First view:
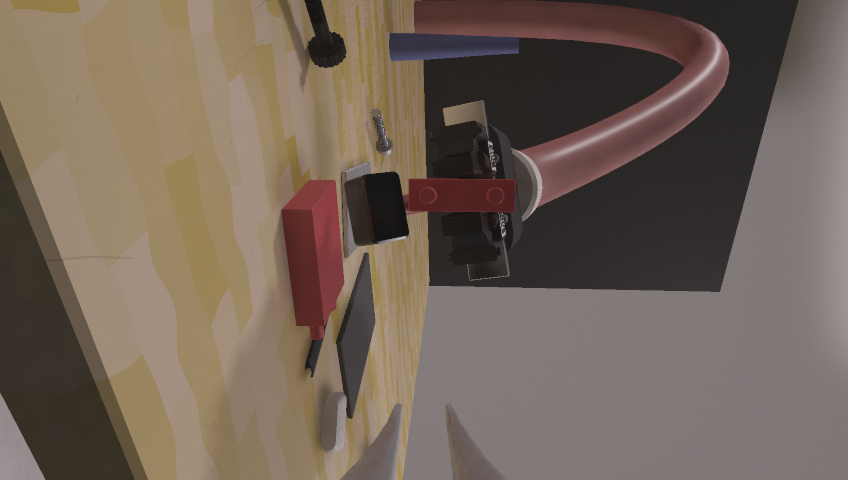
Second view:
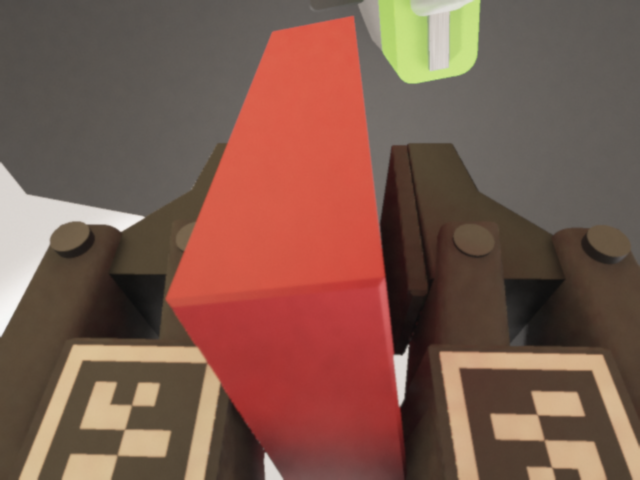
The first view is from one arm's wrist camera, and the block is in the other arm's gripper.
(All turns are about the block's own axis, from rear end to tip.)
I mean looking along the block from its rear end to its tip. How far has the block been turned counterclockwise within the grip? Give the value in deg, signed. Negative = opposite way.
10
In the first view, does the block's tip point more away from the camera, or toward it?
Toward
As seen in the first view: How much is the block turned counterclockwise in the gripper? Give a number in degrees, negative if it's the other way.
-10
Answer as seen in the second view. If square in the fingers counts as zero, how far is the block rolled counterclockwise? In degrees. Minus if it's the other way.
10
